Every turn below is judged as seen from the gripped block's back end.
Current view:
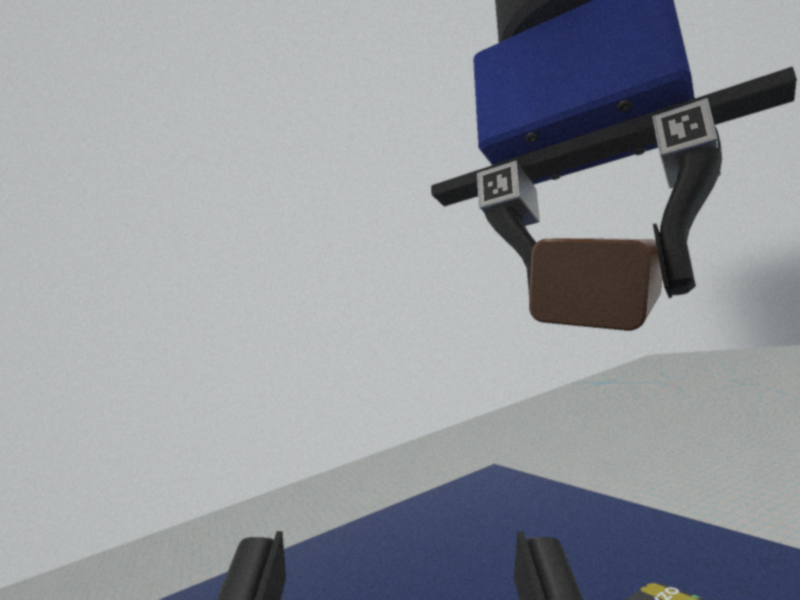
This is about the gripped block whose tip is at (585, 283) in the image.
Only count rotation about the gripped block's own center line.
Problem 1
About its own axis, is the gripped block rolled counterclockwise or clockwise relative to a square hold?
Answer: Counterclockwise
